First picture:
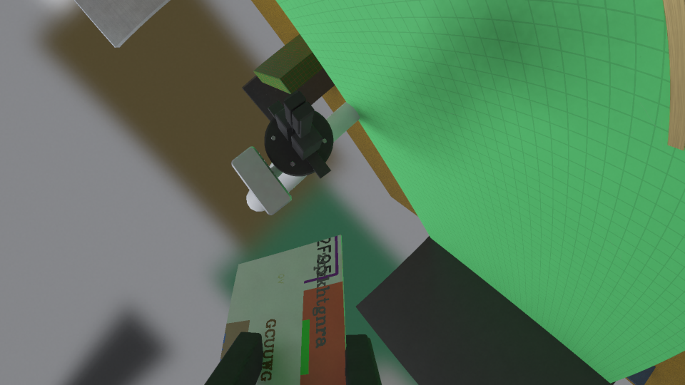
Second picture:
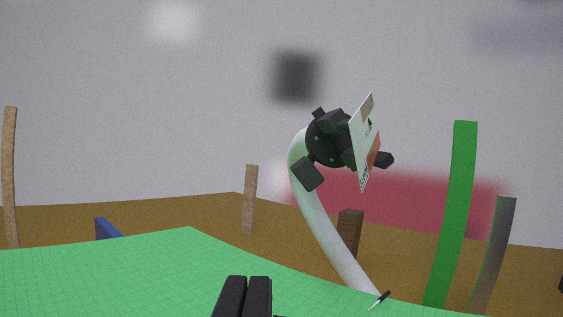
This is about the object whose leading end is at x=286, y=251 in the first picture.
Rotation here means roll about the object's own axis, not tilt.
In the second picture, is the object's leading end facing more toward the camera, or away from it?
Toward

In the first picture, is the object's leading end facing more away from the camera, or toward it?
Away

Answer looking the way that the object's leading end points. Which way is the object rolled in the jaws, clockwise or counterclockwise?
Counterclockwise

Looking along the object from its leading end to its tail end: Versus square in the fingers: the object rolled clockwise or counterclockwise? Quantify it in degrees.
Clockwise, 24°

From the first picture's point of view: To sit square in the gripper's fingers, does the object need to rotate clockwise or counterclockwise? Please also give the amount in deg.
Clockwise, 24°

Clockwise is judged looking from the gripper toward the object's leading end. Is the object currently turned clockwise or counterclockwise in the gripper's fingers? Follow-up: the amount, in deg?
Counterclockwise, 24°
